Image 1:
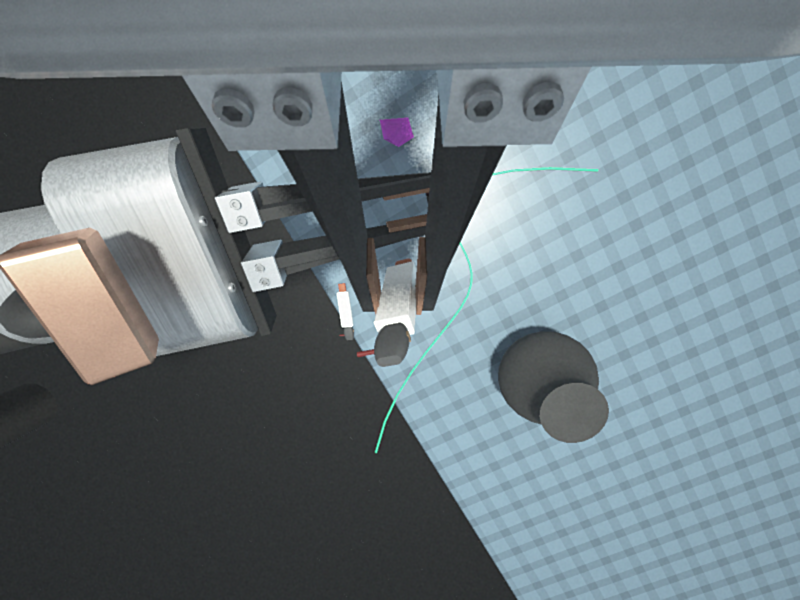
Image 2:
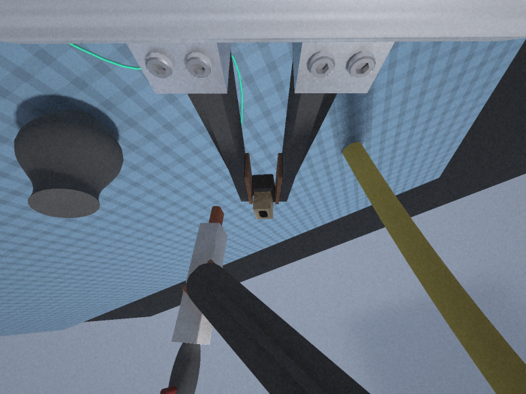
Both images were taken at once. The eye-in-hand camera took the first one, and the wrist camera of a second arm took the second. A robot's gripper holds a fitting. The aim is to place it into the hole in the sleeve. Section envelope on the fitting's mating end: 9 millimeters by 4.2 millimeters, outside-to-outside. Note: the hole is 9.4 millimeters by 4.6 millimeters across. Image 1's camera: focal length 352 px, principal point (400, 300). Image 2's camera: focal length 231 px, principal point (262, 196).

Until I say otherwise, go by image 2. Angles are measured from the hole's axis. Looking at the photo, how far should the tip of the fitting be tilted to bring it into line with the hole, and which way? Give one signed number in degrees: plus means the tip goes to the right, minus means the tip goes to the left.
-3°
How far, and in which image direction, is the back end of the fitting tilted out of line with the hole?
3° to the left
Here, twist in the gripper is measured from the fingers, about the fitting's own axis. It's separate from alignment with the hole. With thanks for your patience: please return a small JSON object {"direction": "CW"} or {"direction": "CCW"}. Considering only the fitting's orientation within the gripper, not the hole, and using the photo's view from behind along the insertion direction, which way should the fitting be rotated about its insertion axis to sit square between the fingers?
{"direction": "CW"}
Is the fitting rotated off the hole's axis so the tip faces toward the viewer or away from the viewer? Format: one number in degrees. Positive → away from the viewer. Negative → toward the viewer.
5
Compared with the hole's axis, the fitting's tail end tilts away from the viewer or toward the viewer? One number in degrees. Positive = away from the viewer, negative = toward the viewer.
-5
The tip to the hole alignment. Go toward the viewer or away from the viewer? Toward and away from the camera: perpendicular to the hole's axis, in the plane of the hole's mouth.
Away
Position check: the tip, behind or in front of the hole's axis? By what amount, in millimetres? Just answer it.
In front, 23.5 mm
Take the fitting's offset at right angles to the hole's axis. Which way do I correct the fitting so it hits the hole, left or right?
right
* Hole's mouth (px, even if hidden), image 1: (448, 208)
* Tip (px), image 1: (403, 262)
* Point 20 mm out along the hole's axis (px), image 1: (453, 220)
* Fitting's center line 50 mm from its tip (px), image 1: (395, 320)
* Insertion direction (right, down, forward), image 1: [-0.01, -0.50, 0.87]
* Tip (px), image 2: (218, 210)
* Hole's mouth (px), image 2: (263, 214)
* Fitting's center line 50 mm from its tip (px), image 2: (194, 327)
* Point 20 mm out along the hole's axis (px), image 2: (262, 246)
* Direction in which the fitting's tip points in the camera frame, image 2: [0.07, -0.83, 0.55]
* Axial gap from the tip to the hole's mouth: 10.1 mm
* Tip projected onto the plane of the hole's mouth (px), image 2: (220, 192)
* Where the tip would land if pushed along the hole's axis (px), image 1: (403, 255)
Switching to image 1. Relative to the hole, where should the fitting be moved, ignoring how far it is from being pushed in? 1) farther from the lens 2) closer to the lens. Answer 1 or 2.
2
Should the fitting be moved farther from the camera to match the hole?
No
